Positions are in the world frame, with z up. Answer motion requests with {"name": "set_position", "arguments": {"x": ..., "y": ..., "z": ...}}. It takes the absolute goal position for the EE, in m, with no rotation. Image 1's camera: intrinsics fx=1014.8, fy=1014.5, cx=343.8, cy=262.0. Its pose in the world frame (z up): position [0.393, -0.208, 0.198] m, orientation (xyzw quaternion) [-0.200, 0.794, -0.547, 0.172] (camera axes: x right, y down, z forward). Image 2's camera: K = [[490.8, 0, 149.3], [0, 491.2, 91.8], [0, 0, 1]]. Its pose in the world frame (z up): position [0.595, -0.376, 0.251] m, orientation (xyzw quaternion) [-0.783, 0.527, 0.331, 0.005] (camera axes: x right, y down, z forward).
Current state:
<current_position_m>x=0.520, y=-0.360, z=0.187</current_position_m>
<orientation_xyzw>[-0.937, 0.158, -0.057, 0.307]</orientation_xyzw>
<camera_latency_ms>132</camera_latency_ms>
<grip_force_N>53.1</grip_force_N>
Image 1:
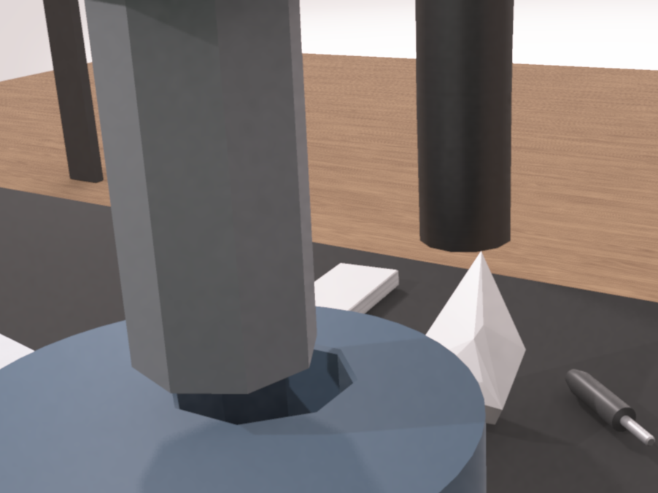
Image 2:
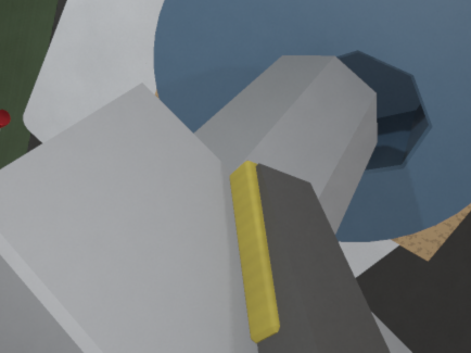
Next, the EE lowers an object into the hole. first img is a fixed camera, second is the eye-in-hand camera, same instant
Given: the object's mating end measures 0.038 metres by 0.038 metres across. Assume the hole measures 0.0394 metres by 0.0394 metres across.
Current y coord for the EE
-0.360 m
